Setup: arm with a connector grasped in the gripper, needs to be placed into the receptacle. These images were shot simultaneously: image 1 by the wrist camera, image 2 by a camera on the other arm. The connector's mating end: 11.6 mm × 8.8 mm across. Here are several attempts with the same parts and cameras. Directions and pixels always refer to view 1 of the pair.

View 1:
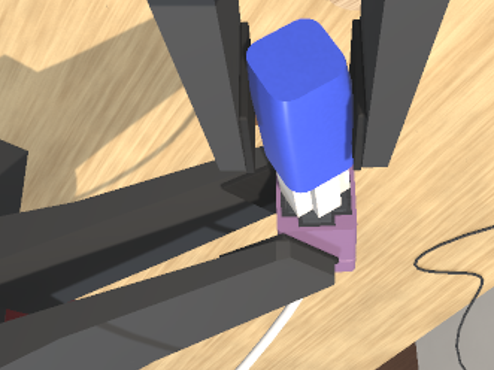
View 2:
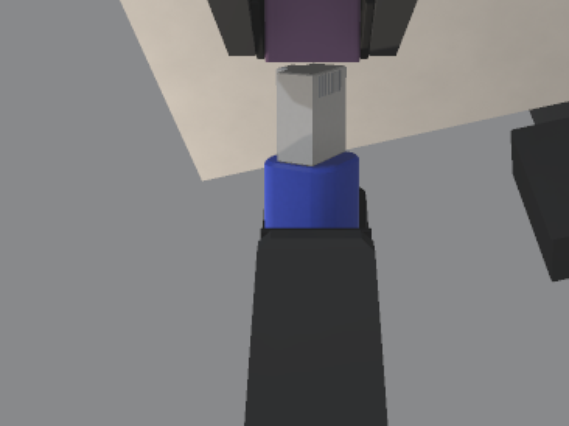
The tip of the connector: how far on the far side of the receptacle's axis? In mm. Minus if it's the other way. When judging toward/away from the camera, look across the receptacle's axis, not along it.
0.0
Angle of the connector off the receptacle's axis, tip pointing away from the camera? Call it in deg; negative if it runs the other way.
0
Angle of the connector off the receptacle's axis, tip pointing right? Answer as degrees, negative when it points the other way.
2
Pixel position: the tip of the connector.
(315, 190)
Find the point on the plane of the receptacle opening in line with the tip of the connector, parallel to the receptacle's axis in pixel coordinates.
(315, 195)

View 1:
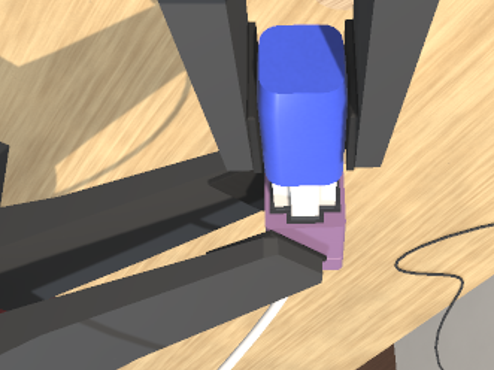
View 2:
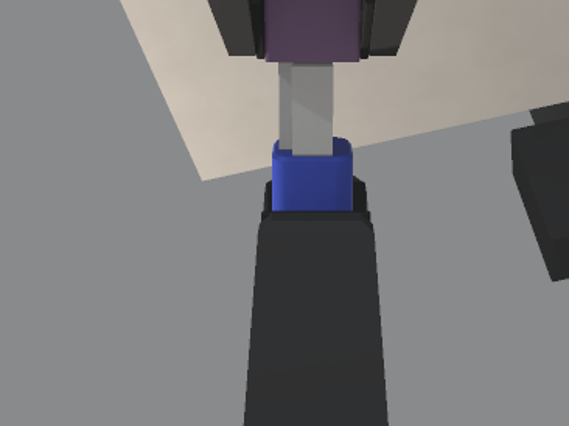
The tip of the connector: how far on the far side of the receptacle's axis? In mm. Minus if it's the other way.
0.0
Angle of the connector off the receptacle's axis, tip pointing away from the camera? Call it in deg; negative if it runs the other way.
0
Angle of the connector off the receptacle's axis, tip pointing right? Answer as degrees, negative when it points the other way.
0
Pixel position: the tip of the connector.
(304, 190)
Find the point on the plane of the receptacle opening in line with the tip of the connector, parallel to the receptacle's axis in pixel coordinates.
(304, 192)

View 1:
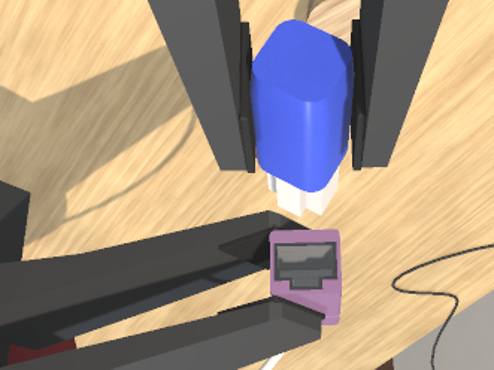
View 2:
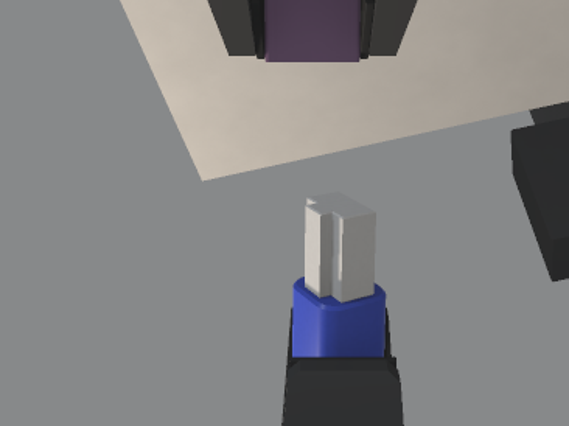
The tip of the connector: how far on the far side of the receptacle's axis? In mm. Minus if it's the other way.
4.8
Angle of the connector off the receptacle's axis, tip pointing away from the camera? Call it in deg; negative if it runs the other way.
1
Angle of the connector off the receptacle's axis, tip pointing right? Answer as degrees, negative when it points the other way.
-1
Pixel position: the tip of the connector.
(303, 189)
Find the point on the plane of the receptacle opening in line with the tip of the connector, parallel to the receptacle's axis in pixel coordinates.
(304, 240)
